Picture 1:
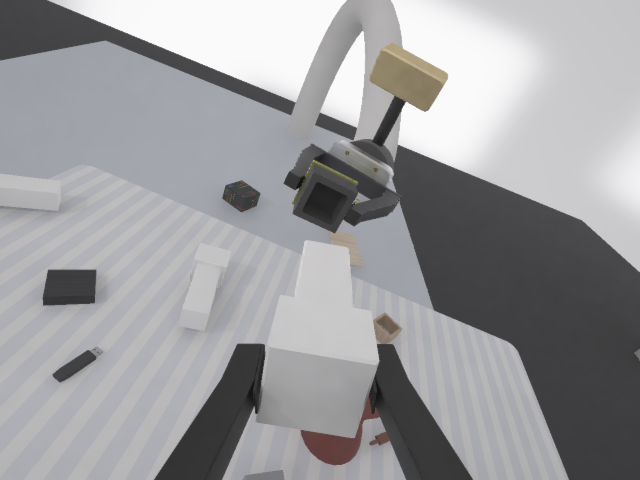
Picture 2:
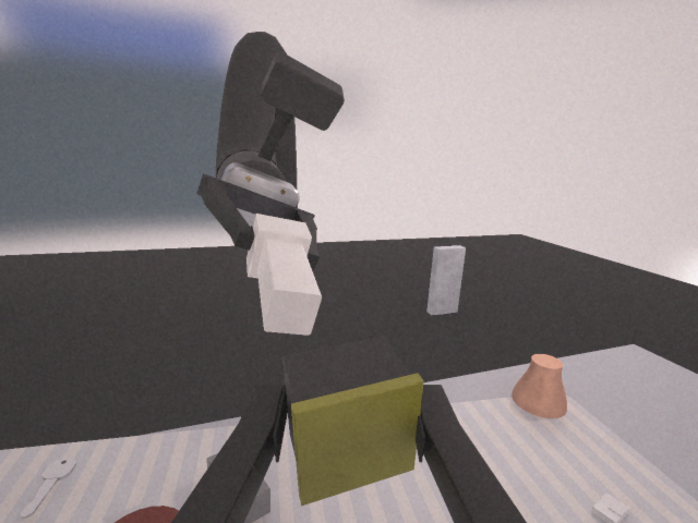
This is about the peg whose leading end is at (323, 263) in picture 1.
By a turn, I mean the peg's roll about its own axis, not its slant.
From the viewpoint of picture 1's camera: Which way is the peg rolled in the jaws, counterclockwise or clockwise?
Clockwise

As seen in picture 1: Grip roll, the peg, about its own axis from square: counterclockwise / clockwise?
Clockwise

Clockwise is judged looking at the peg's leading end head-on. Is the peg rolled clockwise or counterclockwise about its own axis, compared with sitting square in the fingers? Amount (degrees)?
Counterclockwise, 10°
